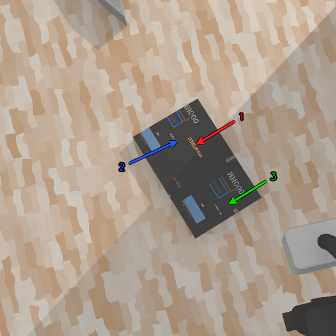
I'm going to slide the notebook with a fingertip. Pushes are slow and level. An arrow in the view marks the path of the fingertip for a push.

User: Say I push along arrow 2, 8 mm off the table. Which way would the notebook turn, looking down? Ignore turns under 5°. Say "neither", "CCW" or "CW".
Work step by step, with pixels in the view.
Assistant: The push goes from (129, 163) to (175, 141).
In the view, it goes mostly right.
The center of mass is at (196, 167).
The push's line passes above the center of mass.
Pushing right, above the center of mass, turns it clockwise.
Answer: CW
